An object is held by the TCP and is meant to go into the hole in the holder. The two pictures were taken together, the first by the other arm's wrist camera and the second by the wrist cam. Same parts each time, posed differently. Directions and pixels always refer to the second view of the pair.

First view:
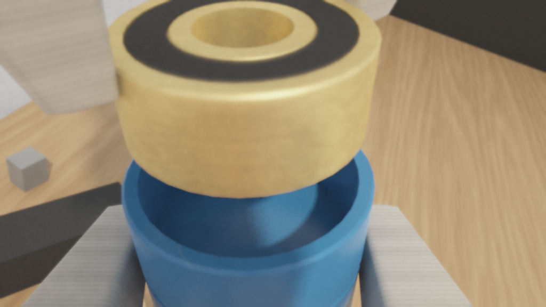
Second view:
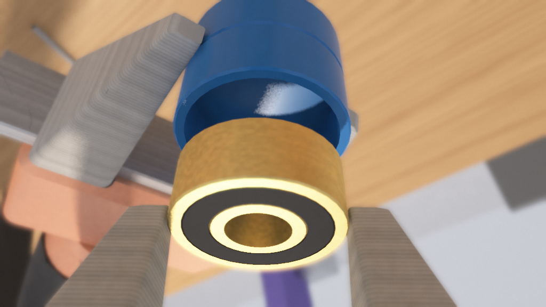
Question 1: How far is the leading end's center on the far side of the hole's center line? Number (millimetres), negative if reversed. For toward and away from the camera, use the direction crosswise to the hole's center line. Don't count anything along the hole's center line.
0.0
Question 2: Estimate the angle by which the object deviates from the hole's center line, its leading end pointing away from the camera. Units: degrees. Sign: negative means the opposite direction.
0

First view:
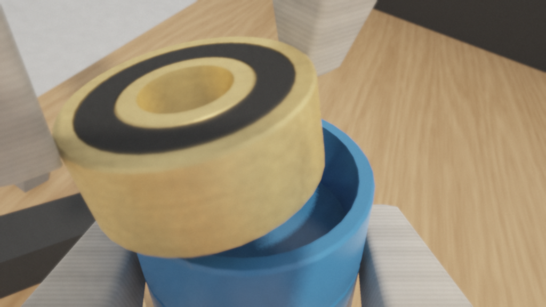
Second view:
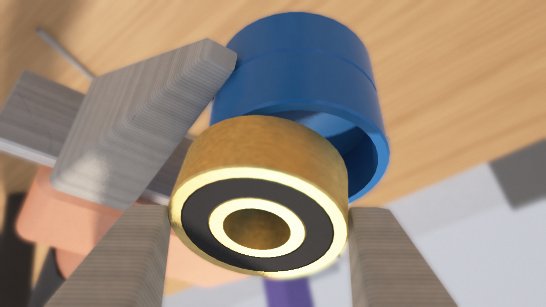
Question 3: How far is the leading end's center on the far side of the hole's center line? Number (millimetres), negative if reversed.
-0.4
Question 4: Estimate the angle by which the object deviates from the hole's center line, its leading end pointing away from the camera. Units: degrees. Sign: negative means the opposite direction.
7

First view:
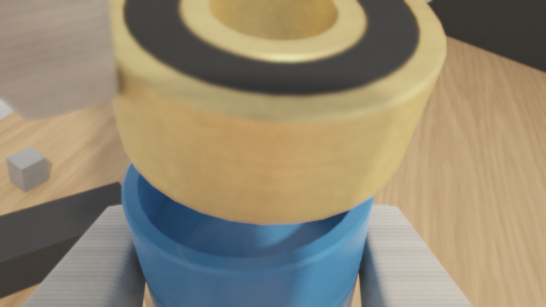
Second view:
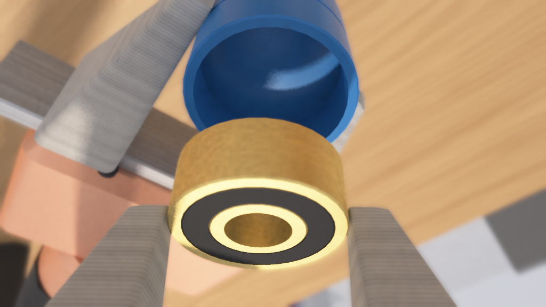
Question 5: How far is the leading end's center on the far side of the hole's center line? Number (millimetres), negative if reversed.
6.3
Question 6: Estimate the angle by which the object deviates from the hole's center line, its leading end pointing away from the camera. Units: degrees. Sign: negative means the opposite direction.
-9
